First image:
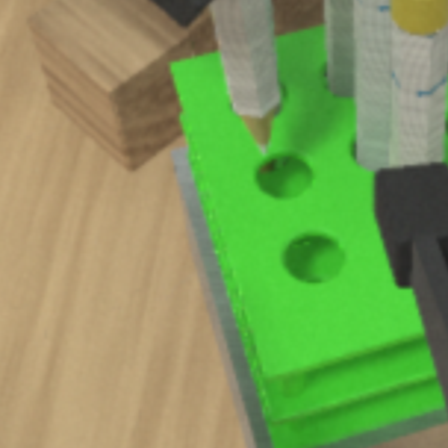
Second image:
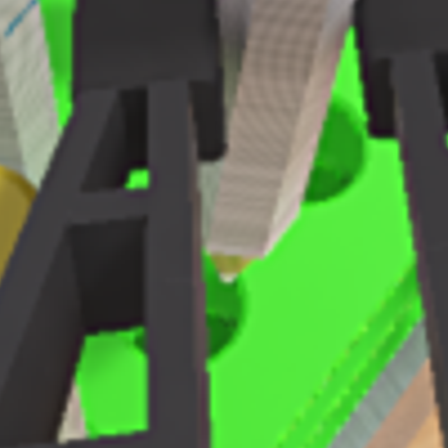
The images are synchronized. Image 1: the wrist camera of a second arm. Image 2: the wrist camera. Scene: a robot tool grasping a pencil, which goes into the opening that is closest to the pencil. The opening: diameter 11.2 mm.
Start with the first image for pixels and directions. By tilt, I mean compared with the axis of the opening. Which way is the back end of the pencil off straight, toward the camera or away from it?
Toward the camera, by 3°.
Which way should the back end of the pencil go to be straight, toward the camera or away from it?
Away from the camera, by 3°.
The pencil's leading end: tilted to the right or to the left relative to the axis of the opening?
Right
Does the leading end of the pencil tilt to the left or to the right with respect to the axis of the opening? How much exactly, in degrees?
Right, 2 degrees
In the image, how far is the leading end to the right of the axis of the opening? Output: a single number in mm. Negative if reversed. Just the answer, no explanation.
-3
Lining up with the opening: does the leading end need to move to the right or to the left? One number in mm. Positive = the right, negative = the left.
3
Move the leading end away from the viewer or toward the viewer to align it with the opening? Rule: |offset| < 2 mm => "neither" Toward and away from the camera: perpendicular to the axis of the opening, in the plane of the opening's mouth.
Away
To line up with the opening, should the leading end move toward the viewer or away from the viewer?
Away
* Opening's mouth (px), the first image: (284, 172)
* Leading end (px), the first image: (265, 152)
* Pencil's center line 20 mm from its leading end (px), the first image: (253, 90)
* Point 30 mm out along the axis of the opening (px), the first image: (275, 73)
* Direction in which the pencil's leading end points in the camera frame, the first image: [0.06, 0.61, 0.79]
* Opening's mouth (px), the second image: (182, 305)
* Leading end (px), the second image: (226, 277)
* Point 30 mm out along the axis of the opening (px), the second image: (176, 196)
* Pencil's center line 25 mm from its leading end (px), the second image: (248, 178)
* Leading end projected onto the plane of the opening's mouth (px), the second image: (226, 312)
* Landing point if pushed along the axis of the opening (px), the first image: (268, 185)
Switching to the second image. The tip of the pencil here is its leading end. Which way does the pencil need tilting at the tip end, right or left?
Right
